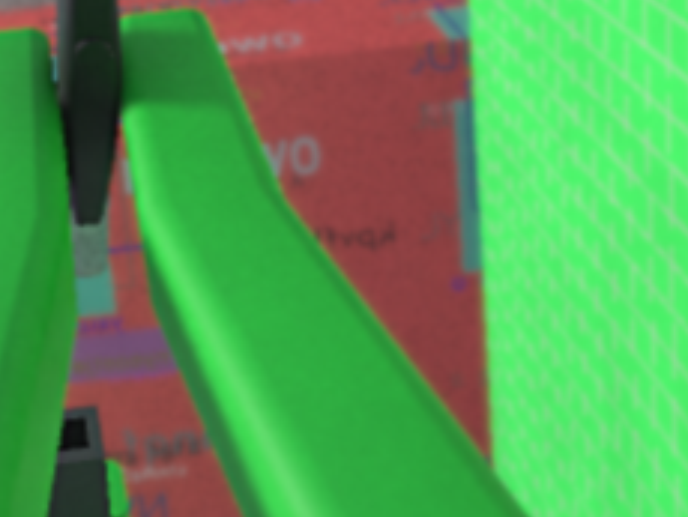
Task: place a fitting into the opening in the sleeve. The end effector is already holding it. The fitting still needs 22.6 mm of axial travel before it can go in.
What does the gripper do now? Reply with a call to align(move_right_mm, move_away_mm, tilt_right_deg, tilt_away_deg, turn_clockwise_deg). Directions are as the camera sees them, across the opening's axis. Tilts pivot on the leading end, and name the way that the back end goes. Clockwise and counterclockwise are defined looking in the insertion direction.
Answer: align(-3.2, 1.9, -4, 4, -2)

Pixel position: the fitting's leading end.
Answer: (85, 268)

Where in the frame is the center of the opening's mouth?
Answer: (67, 434)

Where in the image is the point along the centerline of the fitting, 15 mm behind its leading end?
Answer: (86, 140)

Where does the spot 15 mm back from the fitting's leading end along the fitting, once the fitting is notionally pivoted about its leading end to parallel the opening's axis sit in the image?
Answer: (73, 133)

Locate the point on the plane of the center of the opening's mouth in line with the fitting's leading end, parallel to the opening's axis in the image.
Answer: (102, 446)
